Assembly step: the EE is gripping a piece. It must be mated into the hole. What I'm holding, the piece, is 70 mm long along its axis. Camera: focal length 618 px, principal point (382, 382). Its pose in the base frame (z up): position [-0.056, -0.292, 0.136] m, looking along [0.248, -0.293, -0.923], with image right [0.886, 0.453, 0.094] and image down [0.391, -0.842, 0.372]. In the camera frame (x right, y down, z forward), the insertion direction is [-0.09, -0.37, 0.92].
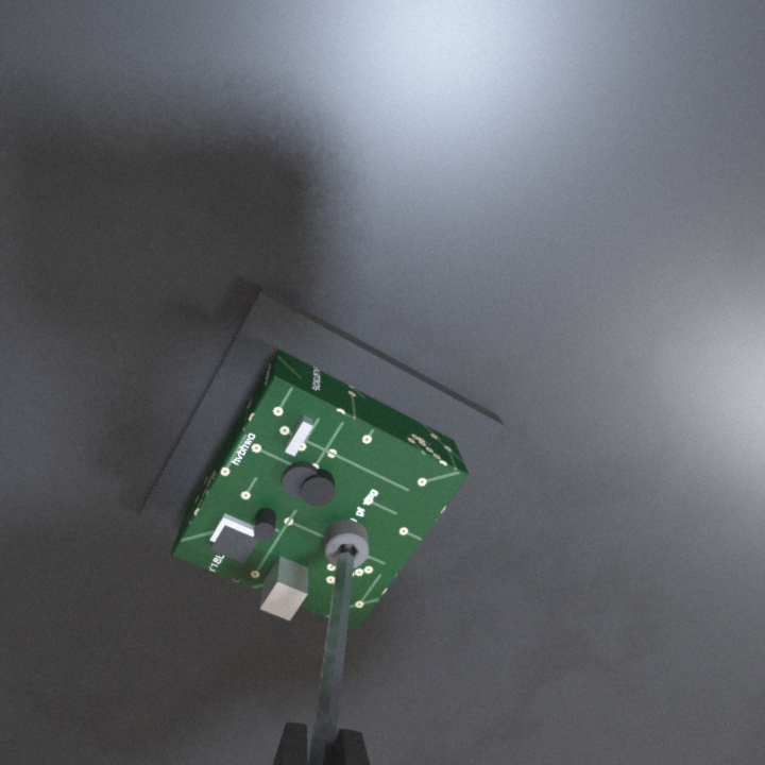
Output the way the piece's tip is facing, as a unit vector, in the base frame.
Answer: [0.12, 0.02, -0.99]
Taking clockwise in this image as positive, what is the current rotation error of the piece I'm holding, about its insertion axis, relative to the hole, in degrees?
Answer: -15°
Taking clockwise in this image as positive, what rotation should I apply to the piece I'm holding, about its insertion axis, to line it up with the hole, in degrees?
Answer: +15°
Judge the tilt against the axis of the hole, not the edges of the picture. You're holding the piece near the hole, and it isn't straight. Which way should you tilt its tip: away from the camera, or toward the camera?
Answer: toward
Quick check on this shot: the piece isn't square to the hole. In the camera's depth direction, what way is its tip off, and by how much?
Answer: Away from the camera, 2°
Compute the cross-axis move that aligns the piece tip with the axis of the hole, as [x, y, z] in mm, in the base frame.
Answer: [0.2, 0.3, 0.0]
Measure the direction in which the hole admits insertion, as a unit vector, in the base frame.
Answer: [0.00, 0.00, -1.00]
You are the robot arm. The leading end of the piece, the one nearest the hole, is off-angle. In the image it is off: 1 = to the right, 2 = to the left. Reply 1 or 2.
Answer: 1
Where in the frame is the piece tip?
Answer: (345, 558)
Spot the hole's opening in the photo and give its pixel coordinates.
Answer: (346, 552)
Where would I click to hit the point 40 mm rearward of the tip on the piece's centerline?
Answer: (325, 723)
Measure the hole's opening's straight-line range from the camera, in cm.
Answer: 13.5 cm
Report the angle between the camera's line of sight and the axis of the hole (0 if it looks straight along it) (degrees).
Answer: 37°
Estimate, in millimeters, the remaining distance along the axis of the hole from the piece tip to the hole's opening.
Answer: 2 mm
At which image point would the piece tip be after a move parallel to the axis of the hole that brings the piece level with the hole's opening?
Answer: (345, 553)
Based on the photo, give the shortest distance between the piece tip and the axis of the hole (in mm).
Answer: 0 mm
